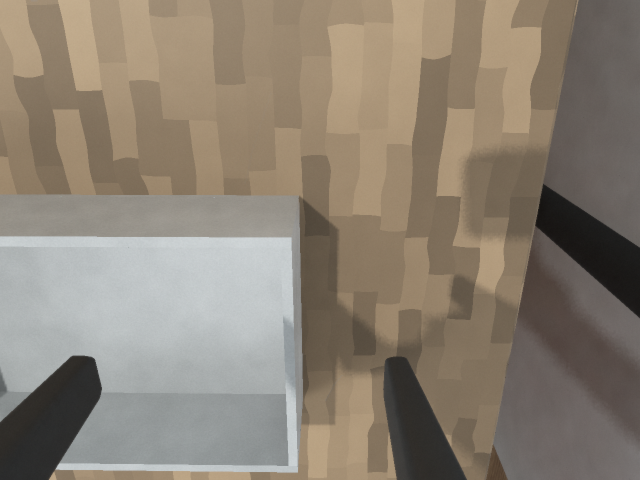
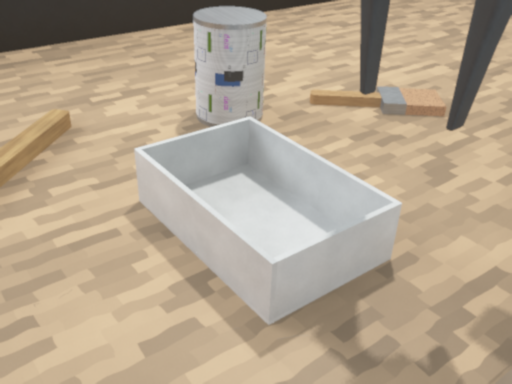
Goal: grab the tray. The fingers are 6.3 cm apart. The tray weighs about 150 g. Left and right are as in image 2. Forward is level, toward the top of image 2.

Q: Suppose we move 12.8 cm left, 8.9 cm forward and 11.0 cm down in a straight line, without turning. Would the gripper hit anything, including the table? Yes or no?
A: Yes
